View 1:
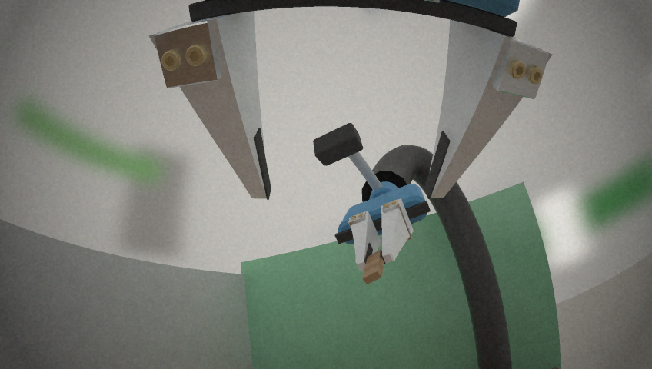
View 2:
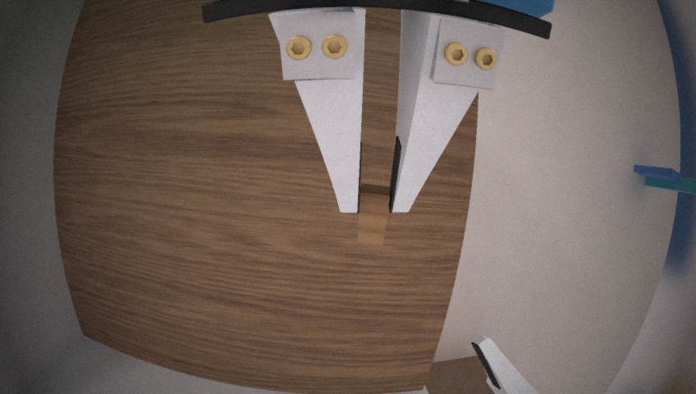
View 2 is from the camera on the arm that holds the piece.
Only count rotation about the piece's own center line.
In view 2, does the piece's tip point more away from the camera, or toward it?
Away

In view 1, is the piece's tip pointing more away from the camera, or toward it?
Toward

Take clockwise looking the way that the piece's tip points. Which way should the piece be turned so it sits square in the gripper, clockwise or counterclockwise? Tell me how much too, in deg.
11° counterclockwise

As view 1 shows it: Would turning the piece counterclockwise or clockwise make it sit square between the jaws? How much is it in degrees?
11° clockwise

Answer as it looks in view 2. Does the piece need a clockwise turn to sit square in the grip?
No
